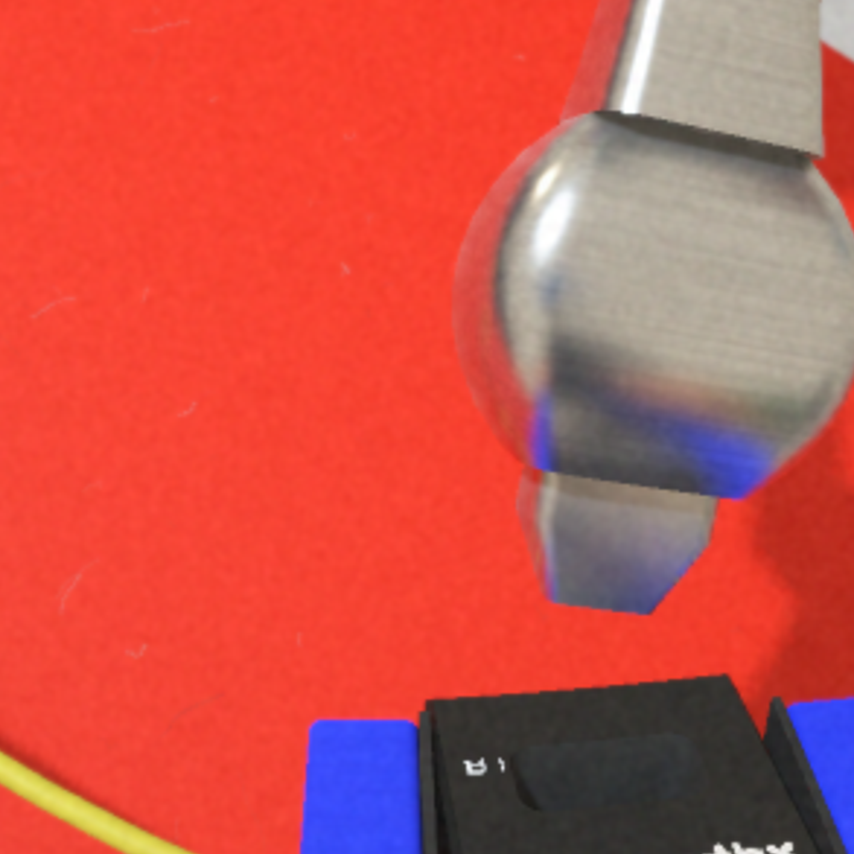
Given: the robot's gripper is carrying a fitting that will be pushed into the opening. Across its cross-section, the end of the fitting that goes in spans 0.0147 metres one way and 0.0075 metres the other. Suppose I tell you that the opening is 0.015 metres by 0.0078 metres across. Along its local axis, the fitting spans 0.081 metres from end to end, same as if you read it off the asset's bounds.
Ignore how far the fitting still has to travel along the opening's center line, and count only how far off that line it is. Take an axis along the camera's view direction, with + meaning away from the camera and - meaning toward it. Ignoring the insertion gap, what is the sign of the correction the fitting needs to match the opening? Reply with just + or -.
-

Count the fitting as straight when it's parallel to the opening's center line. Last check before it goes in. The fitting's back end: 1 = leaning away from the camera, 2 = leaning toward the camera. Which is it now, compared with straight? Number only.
1

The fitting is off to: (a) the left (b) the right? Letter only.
a

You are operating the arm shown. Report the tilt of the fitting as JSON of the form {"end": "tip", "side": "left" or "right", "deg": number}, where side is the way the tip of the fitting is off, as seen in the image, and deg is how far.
{"end": "tip", "side": "left", "deg": 7}
